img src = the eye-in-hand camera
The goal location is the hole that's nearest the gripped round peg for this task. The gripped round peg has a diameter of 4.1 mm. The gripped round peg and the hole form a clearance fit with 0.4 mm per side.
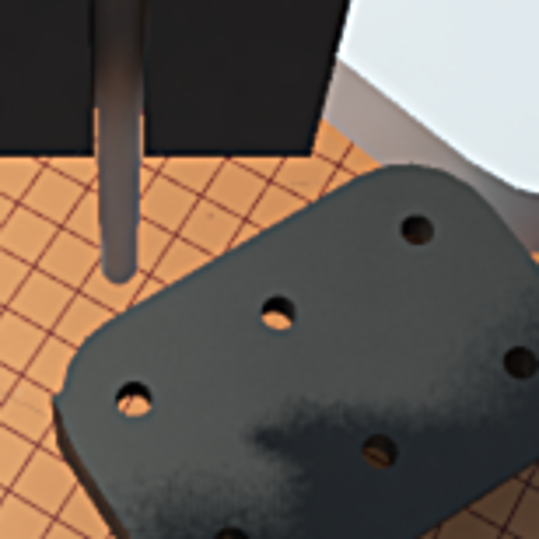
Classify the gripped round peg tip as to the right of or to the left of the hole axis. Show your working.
Lower end at (118, 275), hole at (134, 398)
Gap along the axis ≈ 42.2 mm
Pushed straight in, it lands at (118, 399)
Its miss has a component of 15.1 px to the left
Scale that way ≈ 7.18 px/mm
Offset = 15.1 / 7.18 = 2.1 mm
So: Left
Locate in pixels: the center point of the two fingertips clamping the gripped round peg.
(118, 74)
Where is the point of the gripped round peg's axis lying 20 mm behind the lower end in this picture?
(118, 192)
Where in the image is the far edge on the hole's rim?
(134, 381)
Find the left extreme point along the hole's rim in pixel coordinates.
(116, 397)
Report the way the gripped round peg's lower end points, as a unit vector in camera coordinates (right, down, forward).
[0.00, 0.37, 0.93]
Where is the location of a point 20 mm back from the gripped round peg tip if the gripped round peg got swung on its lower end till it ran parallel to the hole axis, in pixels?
(118, 192)
